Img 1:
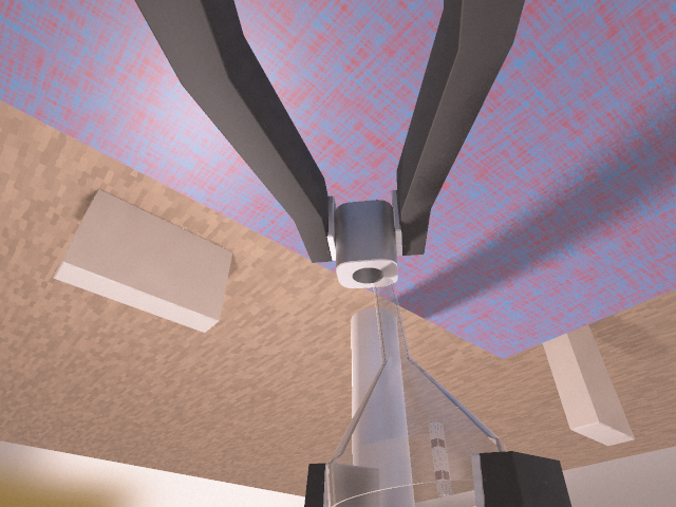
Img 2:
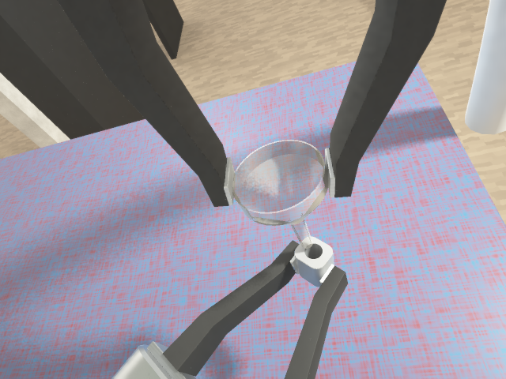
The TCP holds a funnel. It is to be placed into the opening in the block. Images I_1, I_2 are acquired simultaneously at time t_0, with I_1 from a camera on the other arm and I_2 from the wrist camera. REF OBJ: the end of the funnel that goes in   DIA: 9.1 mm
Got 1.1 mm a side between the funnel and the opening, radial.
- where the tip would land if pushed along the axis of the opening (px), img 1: (382, 275)
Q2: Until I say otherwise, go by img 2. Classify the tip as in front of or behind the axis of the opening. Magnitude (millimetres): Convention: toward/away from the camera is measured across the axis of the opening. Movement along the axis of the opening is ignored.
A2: 4.1 mm behind
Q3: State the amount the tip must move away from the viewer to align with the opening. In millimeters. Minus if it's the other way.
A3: -4.1
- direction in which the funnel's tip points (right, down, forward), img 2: [0.34, 0.62, 0.71]
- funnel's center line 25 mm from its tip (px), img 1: (394, 348)
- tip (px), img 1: (383, 284)
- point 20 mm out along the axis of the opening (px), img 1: (370, 328)
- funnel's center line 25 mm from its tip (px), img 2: (297, 222)
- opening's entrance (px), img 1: (368, 275)
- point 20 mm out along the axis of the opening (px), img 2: (310, 233)
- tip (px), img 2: (307, 243)
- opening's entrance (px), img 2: (313, 251)
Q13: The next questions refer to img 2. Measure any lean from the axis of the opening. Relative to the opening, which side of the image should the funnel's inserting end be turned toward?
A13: Left
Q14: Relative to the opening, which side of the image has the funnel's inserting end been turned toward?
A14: Right
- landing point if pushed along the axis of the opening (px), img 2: (307, 246)
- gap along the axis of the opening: 3.4 mm
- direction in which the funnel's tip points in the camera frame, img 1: [-0.08, -0.78, 0.62]
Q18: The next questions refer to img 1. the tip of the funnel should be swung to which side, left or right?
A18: right
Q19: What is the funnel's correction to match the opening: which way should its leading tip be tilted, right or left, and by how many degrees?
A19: Right, 5 degrees
